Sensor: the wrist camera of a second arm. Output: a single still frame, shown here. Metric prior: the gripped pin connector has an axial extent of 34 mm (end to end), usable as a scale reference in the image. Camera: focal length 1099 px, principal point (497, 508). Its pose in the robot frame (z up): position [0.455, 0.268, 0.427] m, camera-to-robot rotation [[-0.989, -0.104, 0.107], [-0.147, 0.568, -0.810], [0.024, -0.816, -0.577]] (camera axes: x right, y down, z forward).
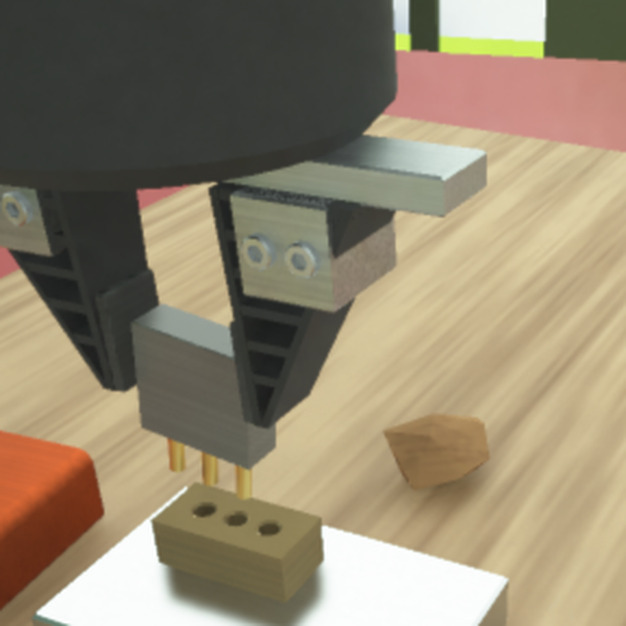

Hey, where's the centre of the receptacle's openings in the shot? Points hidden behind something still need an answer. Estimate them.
(236, 518)

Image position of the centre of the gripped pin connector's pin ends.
(210, 481)

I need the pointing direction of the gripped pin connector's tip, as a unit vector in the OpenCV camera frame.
[-0.12, 0.78, 0.61]

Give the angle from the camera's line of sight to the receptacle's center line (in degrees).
55°

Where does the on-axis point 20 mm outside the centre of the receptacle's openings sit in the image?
(224, 437)

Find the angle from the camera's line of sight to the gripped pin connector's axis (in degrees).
53°

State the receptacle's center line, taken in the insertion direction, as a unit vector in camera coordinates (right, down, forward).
[-0.02, 0.82, 0.58]

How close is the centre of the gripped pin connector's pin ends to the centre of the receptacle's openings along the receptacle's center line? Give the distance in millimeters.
12.0 mm

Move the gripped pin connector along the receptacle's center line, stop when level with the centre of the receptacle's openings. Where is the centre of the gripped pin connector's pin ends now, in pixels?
(217, 528)

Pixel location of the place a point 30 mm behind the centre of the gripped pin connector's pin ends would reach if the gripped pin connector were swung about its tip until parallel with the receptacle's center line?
(190, 346)

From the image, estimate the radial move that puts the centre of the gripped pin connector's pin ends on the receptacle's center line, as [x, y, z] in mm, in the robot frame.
[-2.5, -4.1, 0.0]

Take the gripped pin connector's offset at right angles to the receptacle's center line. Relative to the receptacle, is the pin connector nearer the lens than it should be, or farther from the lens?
Nearer

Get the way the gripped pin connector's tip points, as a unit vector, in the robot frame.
[0.10, -0.04, -0.99]

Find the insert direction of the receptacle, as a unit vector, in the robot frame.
[0.00, 0.00, -1.00]

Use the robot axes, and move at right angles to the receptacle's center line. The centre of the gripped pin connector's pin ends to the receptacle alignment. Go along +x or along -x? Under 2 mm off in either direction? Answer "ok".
-x

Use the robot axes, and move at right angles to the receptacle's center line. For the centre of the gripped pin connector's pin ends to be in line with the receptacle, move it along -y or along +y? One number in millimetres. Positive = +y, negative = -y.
-4.1

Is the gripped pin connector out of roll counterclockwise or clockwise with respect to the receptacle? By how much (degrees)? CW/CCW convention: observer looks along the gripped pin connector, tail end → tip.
Clockwise, 1°
